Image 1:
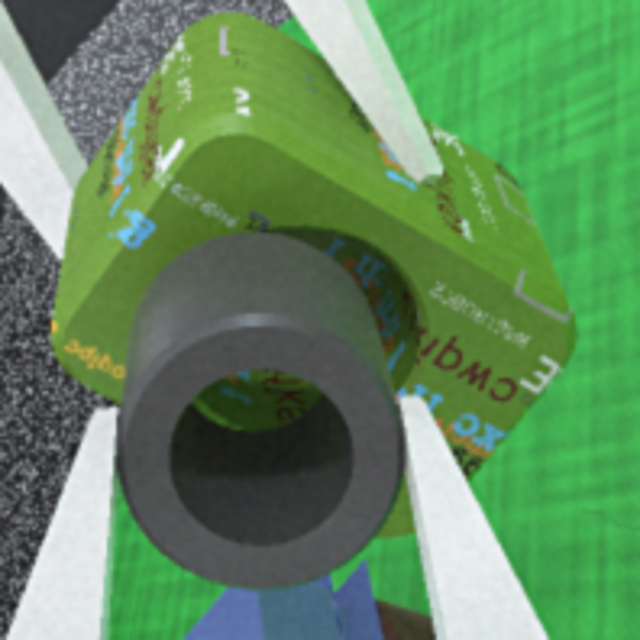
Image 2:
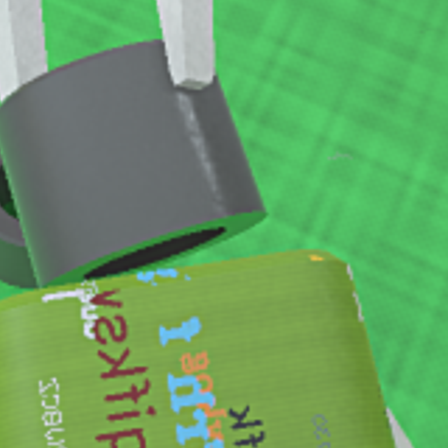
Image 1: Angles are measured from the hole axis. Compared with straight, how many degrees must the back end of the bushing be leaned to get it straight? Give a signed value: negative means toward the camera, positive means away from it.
+11°
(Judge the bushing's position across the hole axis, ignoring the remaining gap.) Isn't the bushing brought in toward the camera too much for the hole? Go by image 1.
Yes
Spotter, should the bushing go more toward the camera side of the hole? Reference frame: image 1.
No
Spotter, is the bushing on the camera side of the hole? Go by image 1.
Yes
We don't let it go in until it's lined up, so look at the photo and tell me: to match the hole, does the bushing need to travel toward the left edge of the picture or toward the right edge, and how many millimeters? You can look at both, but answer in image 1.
Toward the right edge, 4.9 mm
